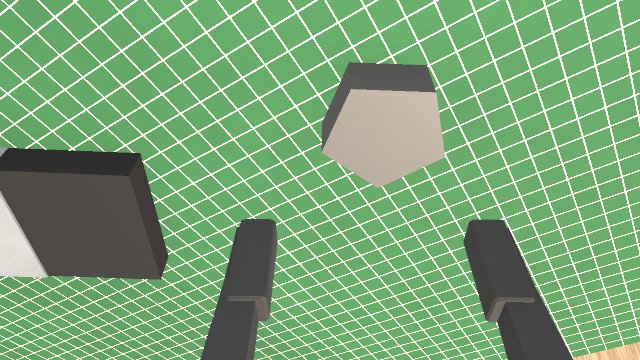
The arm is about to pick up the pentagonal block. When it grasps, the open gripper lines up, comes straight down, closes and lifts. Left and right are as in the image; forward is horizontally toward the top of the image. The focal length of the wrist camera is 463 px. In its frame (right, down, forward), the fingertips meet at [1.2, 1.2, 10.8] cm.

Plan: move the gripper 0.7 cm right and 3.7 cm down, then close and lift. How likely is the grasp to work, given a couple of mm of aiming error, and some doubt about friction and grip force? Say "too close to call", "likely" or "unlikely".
too close to call
